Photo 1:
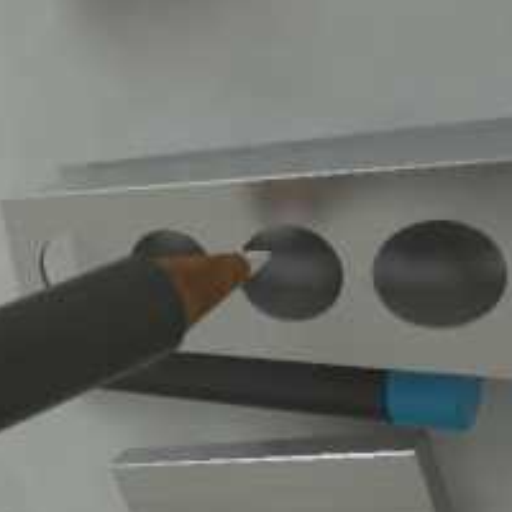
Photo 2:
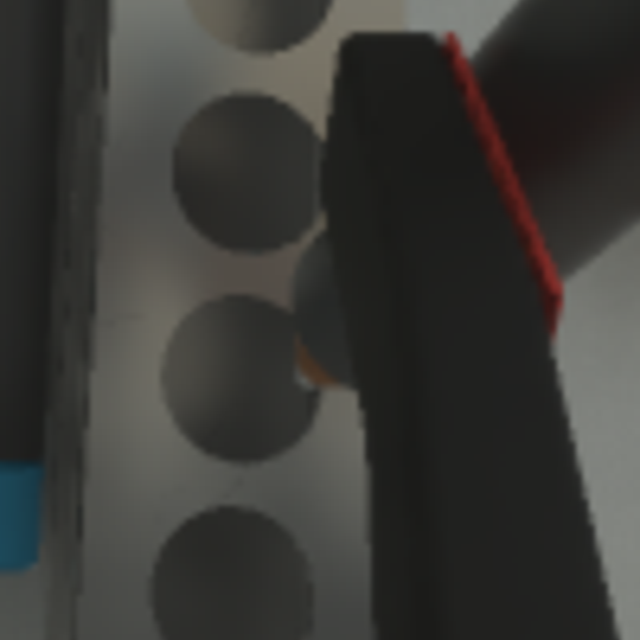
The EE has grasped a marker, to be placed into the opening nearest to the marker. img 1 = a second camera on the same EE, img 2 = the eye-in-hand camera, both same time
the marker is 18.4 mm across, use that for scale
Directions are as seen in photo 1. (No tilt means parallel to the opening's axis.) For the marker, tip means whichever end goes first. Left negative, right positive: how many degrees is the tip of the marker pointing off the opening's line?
18.8°
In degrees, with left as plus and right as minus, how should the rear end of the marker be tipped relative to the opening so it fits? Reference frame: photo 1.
-18.8°
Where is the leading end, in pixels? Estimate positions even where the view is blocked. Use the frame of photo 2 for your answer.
(304, 378)
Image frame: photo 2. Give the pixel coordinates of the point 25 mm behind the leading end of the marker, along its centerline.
(366, 318)
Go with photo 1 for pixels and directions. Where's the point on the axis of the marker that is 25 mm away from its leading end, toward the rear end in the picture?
(162, 299)
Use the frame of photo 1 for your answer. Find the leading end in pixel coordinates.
(266, 255)
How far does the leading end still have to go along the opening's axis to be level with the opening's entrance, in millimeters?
5.9 mm
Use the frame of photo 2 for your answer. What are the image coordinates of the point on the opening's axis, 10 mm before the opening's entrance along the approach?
(259, 386)
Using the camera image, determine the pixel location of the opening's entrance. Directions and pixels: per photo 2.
(242, 378)
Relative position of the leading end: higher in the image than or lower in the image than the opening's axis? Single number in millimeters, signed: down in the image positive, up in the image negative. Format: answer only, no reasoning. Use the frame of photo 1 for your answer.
-5.4
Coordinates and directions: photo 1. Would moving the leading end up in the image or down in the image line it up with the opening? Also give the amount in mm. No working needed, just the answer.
5.4 mm down
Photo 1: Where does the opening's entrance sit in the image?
(287, 274)
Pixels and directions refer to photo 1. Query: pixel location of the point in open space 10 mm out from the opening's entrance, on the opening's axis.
(266, 295)
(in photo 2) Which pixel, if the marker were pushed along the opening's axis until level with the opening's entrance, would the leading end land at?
(293, 373)
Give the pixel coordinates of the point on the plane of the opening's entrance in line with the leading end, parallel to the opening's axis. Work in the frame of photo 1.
(279, 244)
